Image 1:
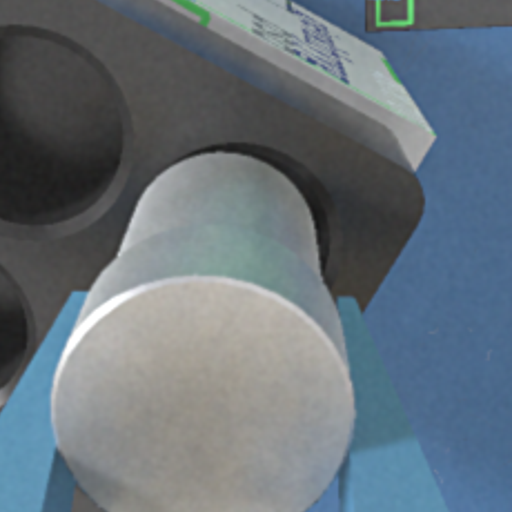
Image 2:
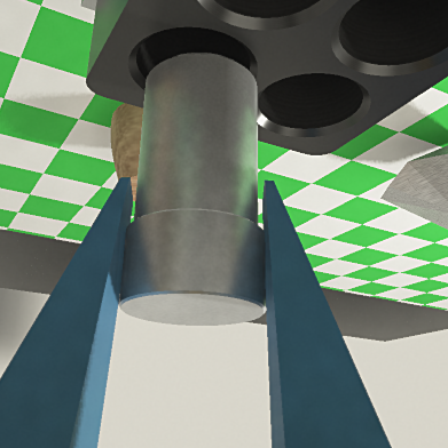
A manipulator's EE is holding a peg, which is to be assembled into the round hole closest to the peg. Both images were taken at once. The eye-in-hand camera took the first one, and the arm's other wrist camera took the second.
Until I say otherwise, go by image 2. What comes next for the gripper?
Move the peg 2.5 mm left and 1.7 mm toward the camera. Then guide it straight in.
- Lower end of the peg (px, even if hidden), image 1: (223, 240)
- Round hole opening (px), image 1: (237, 246)
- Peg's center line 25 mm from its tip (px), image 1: (216, 295)
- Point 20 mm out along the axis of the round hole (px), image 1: (234, 289)
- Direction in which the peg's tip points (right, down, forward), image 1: [0.01, -0.39, 0.92]
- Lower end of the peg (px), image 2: (201, 82)
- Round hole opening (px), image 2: (193, 70)
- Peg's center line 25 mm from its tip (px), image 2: (198, 164)
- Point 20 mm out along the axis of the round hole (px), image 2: (190, 134)
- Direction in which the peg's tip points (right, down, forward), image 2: [0.02, -0.91, 0.41]
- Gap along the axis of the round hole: 2.6 mm
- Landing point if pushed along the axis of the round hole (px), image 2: (202, 74)
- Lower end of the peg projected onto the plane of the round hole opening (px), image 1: (223, 235)
